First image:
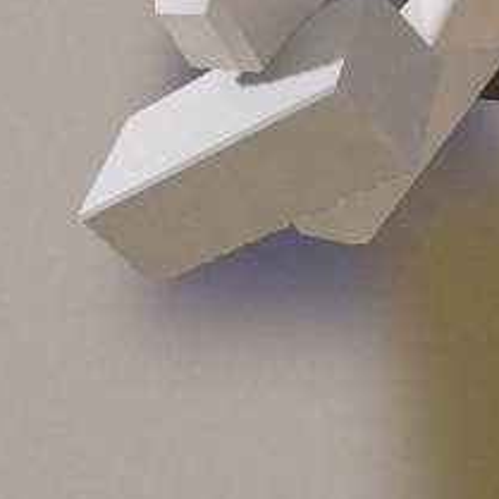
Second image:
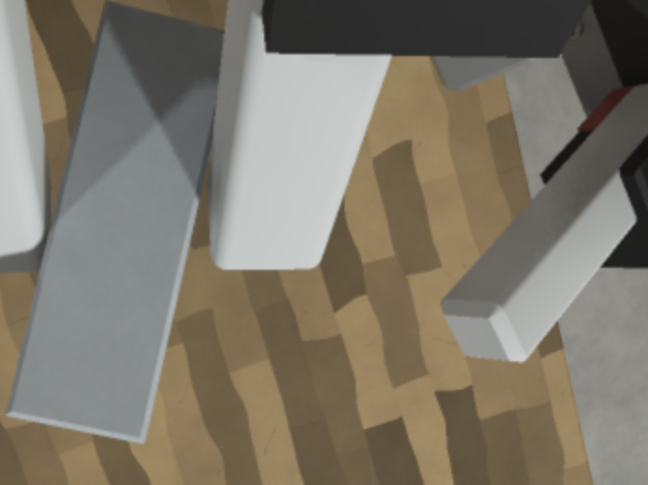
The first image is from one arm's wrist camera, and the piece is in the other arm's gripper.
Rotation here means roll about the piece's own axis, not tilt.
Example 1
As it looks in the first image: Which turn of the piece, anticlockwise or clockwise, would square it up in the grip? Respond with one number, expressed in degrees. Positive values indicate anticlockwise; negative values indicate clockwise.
-13.6
